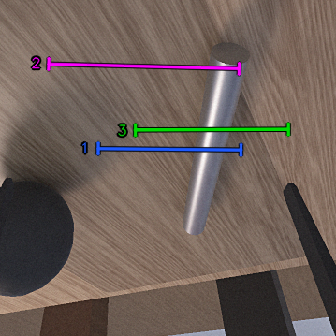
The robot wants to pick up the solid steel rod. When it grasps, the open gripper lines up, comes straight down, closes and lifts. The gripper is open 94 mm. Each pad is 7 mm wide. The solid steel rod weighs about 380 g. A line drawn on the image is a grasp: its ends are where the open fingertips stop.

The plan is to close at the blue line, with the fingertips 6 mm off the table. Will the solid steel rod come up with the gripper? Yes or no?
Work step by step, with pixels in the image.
Open fingertips: [98, 148] and [240, 149]
Way in: clear.
The fingers overlap it by 12 mm from their tips.
Width at the pads: 19 mm
Once gripped, the pads press on it about 5° from head-on.
Weight: about 380 g
Center of mass: [207, 161], 9 mm horizontally from the middle of where it's gripped
The pads can hold that.
Answer: Yes
